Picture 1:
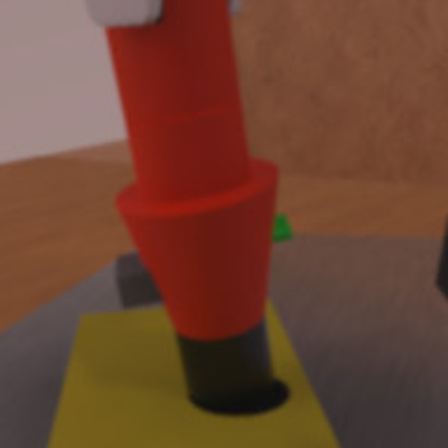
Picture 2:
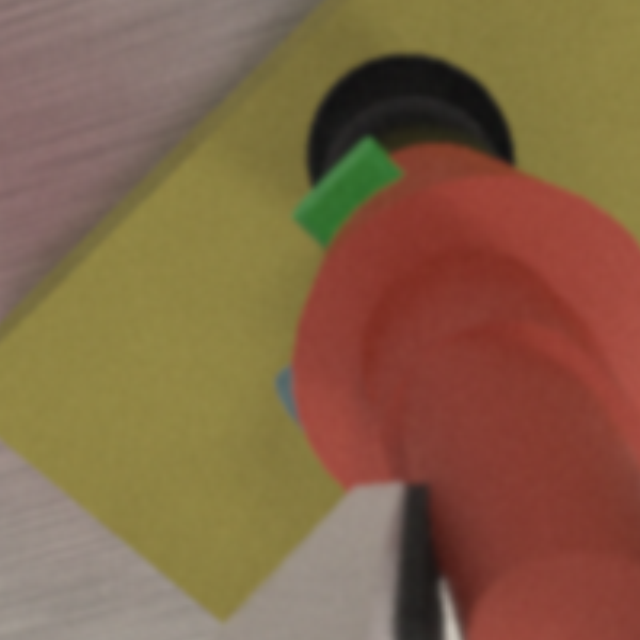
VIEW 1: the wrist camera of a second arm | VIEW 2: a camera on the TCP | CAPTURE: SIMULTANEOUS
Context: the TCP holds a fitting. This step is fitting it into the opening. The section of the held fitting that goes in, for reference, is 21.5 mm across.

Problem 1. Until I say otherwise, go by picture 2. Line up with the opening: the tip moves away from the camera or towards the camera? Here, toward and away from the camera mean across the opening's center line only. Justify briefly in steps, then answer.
Picture 2: tip at x=411, y=188, opening at x=411, y=163
Picture 1: tip at x=230, y=382, opening at x=238, y=392
Let g be the gap along the axis, d the offset away from picture 2's camera, and s the offset to the right in picture 2
s ≈ 0.4 mm
In picture 2 it looks 2.8 mm out along the axis: 0.29 g + 0.96 d = 2.8
In picture 1 it looks 2.5 mm out along the axis: 0.89 g + 0.31 d - 0.32 s = 2.5
Solving: g = 2.2 mm, d = 2.3 mm
=> towards
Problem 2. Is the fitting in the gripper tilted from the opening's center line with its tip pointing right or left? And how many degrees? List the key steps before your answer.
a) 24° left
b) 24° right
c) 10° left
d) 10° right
Tip at x=411, y=188
50 mm back along its center line: x=485, y=368
If it were straight, that would be at x=391, y=365
The difference has a component of 94.1 px right
At about 11.14 px/mm, that's 94.1 / 11.14 = 8.4 mm
Its tail end leans asin(8.4 / 50) = 10° that way, so its tip points left
=> c
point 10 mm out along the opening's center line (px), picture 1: x=237, y=354
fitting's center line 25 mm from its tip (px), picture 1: x=214, y=291
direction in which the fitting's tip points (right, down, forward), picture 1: [0.21, 0.86, 0.47]
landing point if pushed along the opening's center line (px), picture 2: x=412, y=183
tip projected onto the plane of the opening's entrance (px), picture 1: x=230, y=390
